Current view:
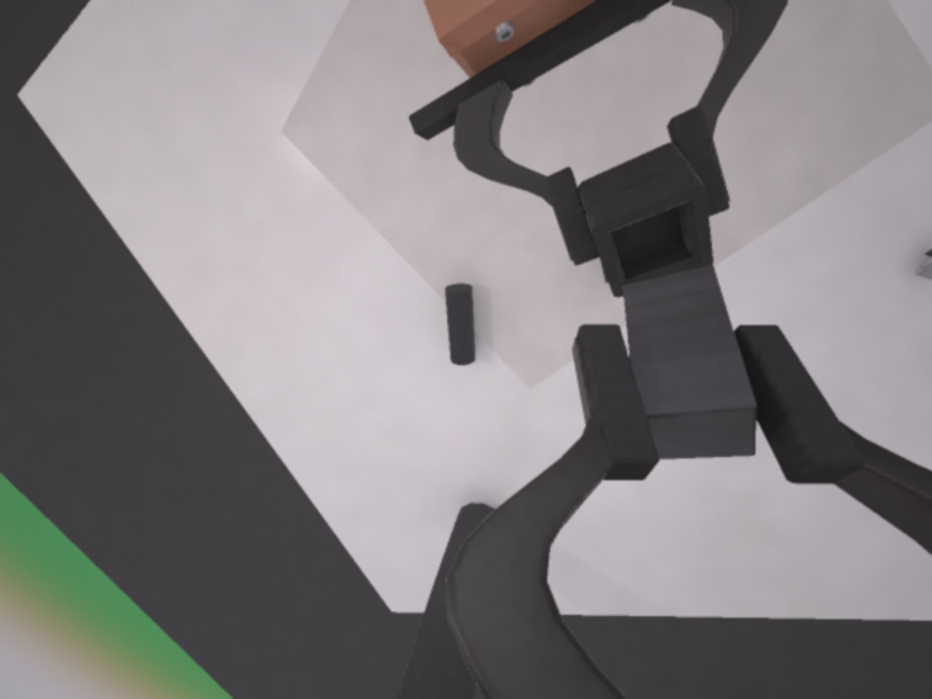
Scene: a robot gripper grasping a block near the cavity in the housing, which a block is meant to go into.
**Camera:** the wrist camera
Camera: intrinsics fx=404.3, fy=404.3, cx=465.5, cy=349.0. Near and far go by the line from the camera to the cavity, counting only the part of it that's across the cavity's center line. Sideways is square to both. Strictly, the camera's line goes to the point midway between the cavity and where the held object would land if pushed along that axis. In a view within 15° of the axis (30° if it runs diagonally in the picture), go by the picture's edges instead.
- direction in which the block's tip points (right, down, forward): [0.17, -0.78, 0.60]
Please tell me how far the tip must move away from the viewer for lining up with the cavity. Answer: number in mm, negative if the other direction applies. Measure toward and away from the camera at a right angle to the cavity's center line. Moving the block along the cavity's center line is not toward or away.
5.5
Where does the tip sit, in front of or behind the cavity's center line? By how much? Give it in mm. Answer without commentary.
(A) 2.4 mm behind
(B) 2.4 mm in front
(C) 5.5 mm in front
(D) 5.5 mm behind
C
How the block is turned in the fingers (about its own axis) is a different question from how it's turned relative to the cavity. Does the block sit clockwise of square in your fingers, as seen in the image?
No
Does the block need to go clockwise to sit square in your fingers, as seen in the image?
Yes
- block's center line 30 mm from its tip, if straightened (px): (727, 431)
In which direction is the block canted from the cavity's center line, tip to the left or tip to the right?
right
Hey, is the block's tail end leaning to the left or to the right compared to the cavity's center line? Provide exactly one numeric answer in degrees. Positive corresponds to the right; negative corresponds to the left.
-8
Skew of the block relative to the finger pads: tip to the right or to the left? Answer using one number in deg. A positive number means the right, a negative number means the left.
8
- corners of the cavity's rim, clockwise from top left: (612, 235), (686, 206), (694, 260), (626, 283)
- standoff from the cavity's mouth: 24.1 mm
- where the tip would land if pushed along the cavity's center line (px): (641, 235)
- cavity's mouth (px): (653, 248)
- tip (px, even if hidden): (670, 302)
